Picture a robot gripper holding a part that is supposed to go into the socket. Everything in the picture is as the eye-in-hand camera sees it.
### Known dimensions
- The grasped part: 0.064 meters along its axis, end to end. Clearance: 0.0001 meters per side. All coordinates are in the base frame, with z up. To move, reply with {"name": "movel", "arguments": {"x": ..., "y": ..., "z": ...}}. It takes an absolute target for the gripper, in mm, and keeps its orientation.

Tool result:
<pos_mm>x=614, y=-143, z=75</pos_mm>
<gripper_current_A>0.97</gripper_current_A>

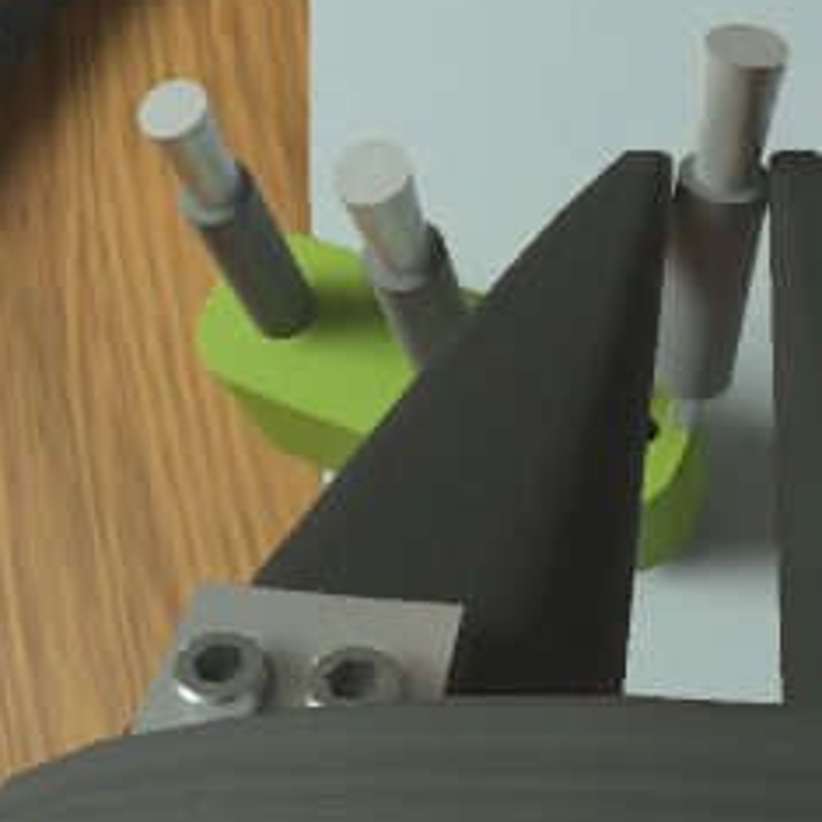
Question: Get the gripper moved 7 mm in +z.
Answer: {"name": "movel", "arguments": {"x": 614, "y": -143, "z": 82}}
